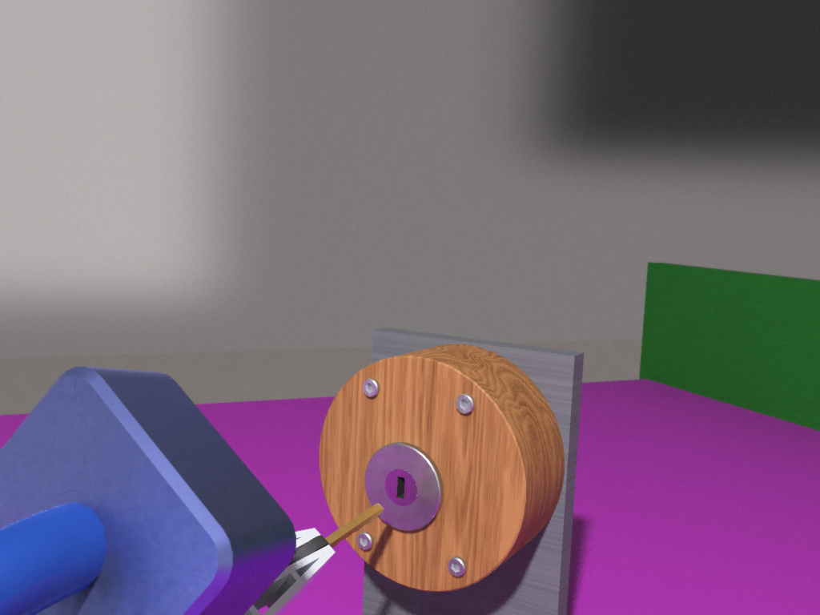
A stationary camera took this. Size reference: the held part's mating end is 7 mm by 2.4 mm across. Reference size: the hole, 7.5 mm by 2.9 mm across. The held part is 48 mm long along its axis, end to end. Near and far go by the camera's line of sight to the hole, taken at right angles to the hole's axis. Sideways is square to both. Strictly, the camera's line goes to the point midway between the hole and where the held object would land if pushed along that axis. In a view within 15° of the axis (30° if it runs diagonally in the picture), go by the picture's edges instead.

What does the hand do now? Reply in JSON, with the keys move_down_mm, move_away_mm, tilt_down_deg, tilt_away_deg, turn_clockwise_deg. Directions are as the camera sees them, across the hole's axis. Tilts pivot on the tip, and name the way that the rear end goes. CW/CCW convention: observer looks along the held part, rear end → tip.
{"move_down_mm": -3.0, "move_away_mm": -2.3, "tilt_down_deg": -5, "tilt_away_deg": -9, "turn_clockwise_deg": -36}
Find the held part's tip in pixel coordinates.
x=380, y=508
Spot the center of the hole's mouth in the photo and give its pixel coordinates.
x=400, y=487
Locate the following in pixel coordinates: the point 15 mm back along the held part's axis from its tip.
x=352, y=527
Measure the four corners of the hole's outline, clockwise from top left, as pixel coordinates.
x=397, y=476, x=404, y=477, x=404, y=498, x=396, y=497
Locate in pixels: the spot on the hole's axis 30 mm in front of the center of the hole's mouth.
x=351, y=512
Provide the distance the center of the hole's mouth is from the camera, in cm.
30.0 cm
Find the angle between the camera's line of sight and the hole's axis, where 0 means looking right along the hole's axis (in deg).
35
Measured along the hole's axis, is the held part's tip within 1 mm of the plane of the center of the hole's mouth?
no
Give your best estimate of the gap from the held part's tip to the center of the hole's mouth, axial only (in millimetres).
13
